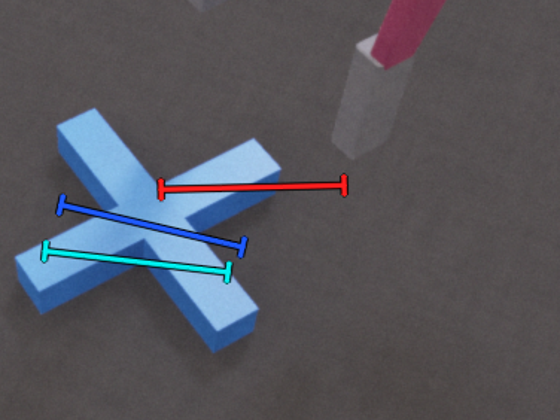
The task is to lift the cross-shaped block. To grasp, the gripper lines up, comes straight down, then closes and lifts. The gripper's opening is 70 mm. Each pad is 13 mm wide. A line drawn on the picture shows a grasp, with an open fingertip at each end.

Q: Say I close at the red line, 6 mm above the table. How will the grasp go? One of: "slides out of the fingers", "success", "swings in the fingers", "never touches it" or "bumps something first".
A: bumps something first
